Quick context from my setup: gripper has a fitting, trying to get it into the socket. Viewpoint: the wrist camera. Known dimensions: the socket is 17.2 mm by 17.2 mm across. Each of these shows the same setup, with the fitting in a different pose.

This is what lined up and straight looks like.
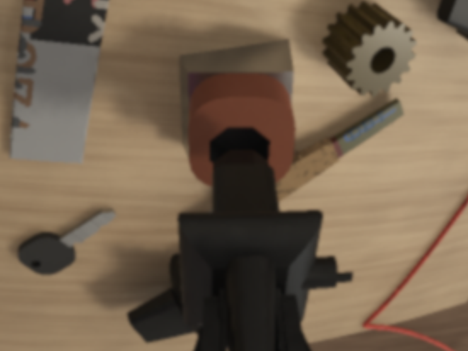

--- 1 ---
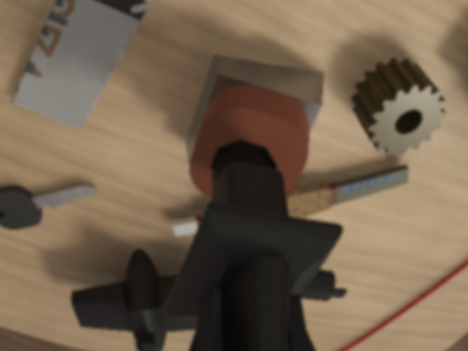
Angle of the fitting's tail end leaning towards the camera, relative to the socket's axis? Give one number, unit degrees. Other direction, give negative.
-2
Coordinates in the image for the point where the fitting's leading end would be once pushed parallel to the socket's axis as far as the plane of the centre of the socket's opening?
(242, 166)

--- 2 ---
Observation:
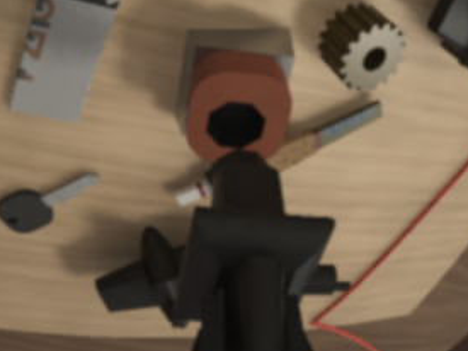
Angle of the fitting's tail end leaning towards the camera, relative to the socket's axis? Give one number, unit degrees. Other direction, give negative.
0
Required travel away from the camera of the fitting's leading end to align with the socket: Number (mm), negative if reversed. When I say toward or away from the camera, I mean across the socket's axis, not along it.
-1.5
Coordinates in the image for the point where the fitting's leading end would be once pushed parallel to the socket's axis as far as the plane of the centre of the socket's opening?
(238, 129)

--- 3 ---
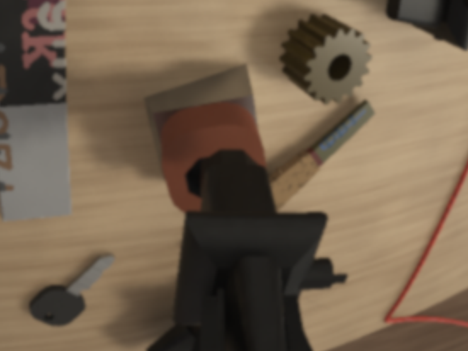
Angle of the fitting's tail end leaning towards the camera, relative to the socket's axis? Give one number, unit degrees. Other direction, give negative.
-3
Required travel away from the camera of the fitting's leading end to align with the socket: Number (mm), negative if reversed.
+10.3
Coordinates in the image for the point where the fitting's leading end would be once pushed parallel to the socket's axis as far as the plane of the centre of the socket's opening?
(224, 149)

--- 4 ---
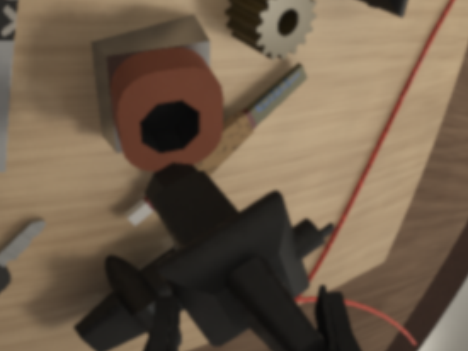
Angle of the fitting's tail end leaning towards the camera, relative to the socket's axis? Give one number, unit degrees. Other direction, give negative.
-3
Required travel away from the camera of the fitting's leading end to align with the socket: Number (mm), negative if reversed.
-7.1
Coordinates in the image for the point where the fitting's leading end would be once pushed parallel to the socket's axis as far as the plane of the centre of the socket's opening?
(159, 153)

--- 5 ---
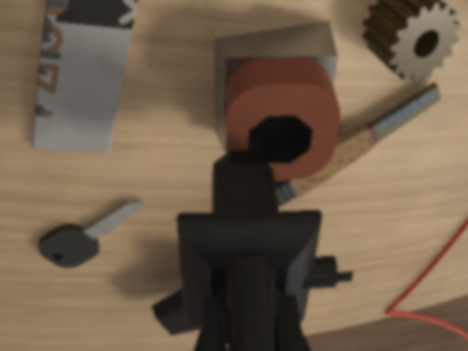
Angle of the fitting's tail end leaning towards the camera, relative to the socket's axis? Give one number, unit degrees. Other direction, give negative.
+2
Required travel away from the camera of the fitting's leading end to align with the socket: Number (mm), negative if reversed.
-7.3
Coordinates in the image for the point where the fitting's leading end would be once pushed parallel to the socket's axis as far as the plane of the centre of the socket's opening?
(240, 163)

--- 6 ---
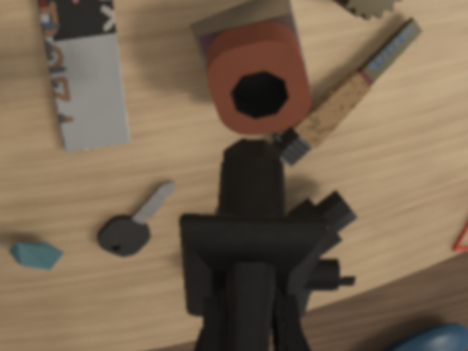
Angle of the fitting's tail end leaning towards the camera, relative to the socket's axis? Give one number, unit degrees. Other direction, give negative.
-5
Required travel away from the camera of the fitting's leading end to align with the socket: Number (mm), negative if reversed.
-0.4
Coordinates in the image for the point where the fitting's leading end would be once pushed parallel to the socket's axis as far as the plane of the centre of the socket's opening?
(246, 98)
